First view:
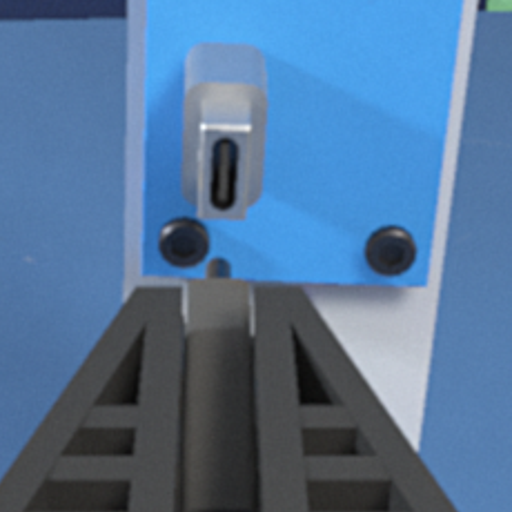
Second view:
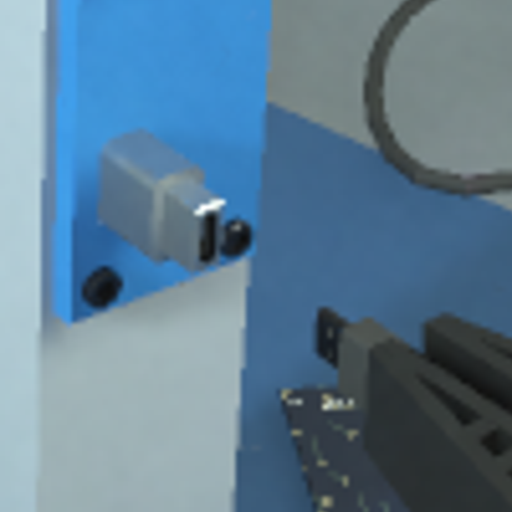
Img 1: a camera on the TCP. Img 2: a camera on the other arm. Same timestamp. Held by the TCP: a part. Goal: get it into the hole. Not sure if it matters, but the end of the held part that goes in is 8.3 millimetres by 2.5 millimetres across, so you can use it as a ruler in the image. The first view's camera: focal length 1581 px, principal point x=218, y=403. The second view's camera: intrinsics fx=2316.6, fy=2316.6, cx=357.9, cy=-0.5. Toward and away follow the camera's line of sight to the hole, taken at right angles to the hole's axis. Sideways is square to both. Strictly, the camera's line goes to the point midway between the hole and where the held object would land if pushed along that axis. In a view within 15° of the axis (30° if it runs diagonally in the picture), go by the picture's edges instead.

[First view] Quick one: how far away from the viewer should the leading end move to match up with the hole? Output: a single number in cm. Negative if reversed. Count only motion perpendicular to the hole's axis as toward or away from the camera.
-0.1
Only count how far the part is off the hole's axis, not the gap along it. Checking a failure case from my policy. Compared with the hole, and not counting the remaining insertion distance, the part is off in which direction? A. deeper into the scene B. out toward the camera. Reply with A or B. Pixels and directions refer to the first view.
A
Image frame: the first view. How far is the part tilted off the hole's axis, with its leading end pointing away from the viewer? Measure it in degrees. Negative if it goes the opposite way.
0
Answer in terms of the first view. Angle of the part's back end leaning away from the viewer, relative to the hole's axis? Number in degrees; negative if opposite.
0
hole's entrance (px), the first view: x=224, y=174
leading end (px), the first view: x=218, y=294
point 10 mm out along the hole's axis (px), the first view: x=224, y=212
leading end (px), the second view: x=321, y=329
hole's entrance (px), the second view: x=209, y=238
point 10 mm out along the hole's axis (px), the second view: x=250, y=268
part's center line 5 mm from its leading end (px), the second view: x=343, y=346
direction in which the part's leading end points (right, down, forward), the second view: [-0.65, -0.37, 0.66]
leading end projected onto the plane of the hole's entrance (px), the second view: x=205, y=244
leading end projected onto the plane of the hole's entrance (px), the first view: x=218, y=181
